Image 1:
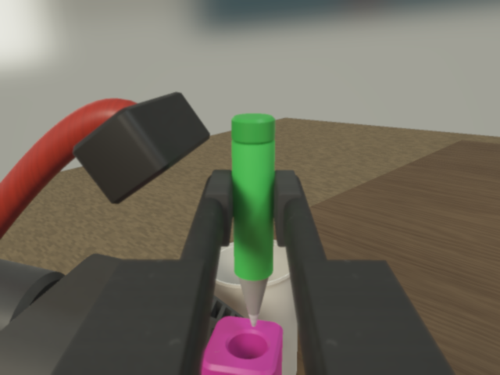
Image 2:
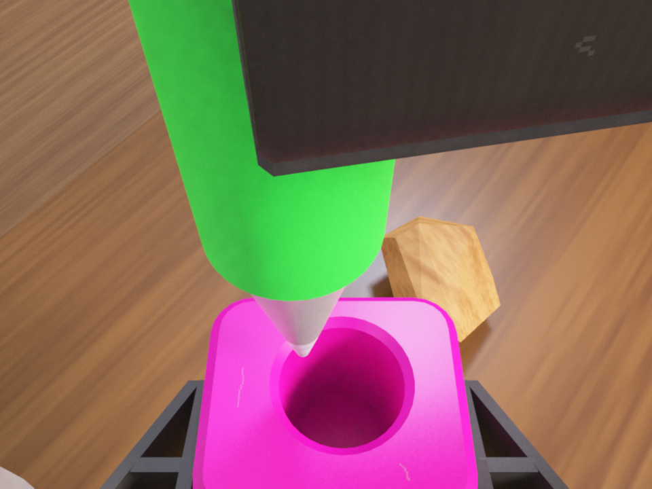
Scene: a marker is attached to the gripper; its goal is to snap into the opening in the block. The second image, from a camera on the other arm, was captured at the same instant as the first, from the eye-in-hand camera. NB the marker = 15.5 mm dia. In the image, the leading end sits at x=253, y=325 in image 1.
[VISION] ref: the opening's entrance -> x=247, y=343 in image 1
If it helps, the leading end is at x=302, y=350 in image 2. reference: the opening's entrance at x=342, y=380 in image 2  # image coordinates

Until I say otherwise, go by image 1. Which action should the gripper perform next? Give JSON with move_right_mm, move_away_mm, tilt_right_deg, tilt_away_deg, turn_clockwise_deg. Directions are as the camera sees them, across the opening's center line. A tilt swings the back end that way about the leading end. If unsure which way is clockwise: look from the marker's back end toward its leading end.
{"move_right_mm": -2.5, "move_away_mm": -4.4, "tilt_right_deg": 0, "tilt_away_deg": 0, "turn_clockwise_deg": 0}
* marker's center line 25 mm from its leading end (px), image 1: x=253, y=272
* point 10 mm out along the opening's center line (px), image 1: x=247, y=322
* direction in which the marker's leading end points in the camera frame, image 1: [0.01, 0.95, 0.32]
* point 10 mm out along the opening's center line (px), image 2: x=344, y=346
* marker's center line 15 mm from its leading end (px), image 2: x=297, y=286
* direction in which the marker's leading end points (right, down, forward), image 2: [0.00, 0.58, 0.82]
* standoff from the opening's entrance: 5.5 mm
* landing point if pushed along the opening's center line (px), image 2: x=304, y=369
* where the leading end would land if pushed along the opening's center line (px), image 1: x=253, y=336
